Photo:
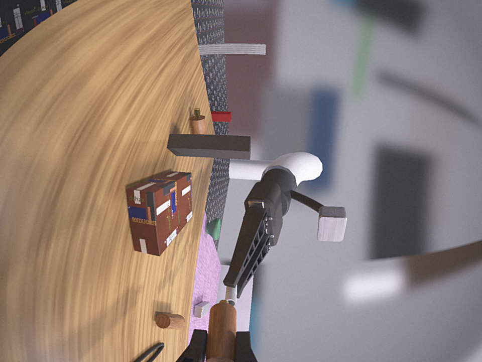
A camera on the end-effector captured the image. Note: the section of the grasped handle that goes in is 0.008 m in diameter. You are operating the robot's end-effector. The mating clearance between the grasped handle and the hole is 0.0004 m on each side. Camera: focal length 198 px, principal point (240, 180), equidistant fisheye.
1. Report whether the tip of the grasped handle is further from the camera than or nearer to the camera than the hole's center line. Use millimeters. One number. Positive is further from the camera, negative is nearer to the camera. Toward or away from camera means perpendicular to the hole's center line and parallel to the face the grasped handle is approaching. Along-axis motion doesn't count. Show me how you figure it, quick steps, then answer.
Tip at (223, 302), hole at (230, 303)
Gap along the axis ≈ 24.5 mm
Pushed straight in, it lands at (225, 287)
Its miss has a component of 15.5 px nearer to the camera
Scale that way ≈ 0.81 px/mm
Offset = 15.5 / 0.81 = 19.1 mm
Answer: -19.1

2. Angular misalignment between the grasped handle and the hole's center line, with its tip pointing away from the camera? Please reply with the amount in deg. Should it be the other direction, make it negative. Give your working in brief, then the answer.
If it were straight, the grasped handle would be seen about 38° from end-on
It's seen about 38° from end-on
Its tail end leans 38 - 38 = 0°
Answer: 0

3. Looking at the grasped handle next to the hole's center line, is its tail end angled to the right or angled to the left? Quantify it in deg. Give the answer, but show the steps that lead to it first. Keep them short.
Tip at (223, 302)
50 mm back along its center line: (221, 347)
If it were straight, that would be at (218, 347)
The difference has a component of 2.8 px to the right
At about 1.63 px/mm, that's 2.8 / 1.63 = 1.7 mm
Its tail end leans asin(1.7 / 50) = 2° that way, so its tip points to the left
Answer: Right, 2°

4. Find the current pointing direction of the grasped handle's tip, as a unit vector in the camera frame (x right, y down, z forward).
[-0.04, -0.04, 1.00]

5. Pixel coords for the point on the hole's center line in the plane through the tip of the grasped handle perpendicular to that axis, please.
(229, 319)
